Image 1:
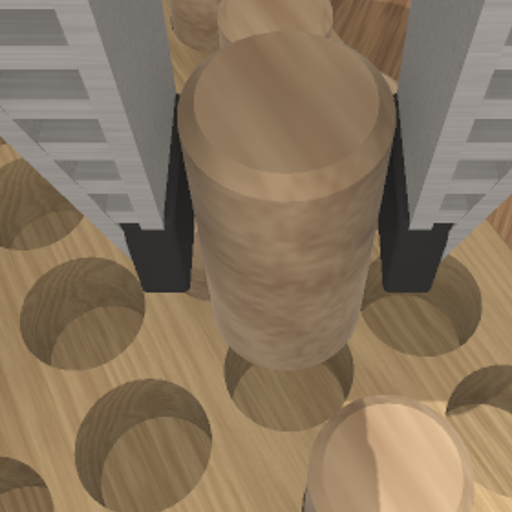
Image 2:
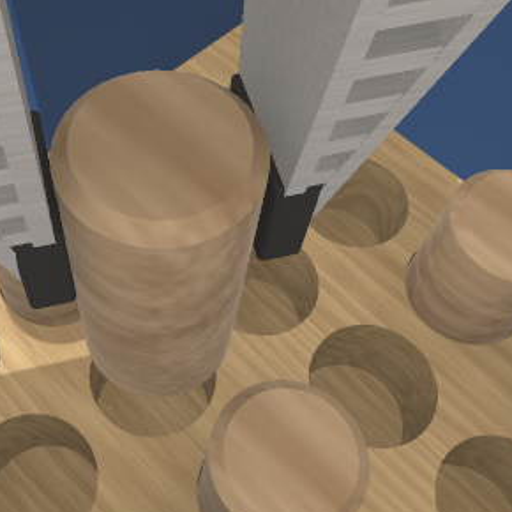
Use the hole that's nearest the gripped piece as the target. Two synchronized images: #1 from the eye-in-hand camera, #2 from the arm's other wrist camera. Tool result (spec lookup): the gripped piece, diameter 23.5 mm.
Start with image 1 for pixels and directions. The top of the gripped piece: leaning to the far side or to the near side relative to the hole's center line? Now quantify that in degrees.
0.0°

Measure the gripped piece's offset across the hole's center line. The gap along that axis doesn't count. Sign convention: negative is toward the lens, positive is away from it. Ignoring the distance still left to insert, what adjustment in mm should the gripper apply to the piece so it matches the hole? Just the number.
-1.4

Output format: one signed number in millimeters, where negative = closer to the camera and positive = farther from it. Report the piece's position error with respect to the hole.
1.4
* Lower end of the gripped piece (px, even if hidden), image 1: (286, 305)
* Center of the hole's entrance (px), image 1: (288, 367)
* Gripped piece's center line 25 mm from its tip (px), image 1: (286, 224)
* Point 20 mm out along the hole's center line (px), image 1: (289, 323)
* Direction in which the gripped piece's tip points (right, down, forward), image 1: [0.00, 0.52, 0.86]
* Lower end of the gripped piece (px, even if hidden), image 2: (157, 330)
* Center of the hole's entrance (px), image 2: (152, 373)
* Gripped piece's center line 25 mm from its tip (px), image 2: (158, 257)
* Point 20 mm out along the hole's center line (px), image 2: (152, 332)
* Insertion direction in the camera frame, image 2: [0.00, 0.52, 0.86]
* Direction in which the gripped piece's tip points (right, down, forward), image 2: [0.00, 0.52, 0.86]
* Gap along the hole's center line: 23.8 mm
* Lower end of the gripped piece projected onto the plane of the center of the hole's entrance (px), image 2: (156, 379)
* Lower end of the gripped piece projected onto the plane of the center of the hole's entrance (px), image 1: (286, 360)

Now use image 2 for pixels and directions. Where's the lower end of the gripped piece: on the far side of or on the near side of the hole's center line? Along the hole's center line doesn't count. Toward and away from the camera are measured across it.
Near side

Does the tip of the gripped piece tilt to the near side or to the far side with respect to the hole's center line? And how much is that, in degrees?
0.0°
